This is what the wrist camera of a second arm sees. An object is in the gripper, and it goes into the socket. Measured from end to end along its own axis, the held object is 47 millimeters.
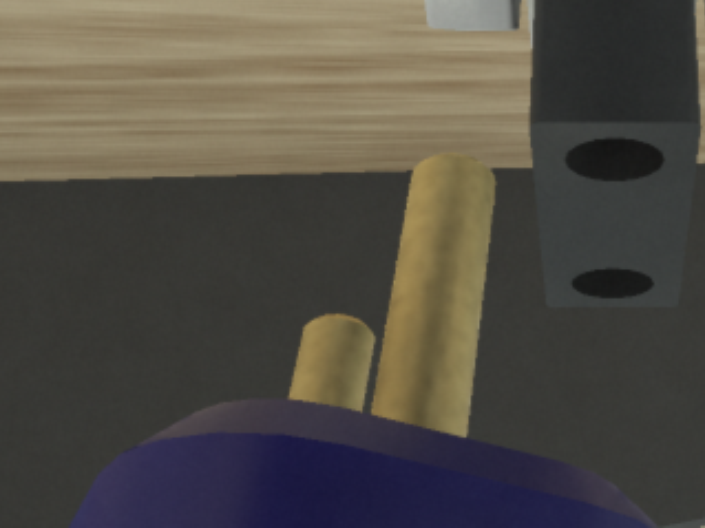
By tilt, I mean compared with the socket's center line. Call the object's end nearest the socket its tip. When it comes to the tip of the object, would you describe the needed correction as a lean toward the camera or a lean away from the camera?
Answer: Toward
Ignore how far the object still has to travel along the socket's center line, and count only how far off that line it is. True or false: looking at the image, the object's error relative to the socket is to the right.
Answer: False
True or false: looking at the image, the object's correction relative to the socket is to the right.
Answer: True
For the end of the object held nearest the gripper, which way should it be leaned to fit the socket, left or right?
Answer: right
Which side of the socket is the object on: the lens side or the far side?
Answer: the lens side
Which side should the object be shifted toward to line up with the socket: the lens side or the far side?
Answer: the far side
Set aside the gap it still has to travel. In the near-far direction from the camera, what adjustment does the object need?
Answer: Move it farther from the camera.
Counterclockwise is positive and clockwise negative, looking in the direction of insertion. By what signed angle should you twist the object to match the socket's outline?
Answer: +26°
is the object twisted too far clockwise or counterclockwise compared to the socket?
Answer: clockwise
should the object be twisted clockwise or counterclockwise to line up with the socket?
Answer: counterclockwise
